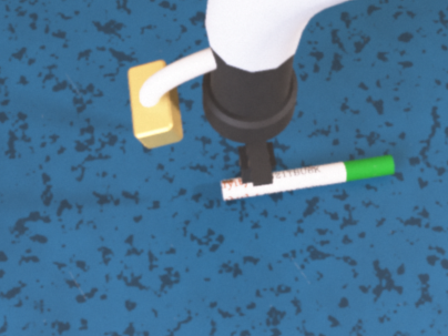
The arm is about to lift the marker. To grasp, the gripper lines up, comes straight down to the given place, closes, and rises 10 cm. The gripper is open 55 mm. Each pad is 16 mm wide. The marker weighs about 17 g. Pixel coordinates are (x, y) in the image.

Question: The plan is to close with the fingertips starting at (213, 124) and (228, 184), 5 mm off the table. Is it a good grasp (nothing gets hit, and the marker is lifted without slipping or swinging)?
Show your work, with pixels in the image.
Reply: Way in: a finger hits the marker at (222, 185).
Answer: No
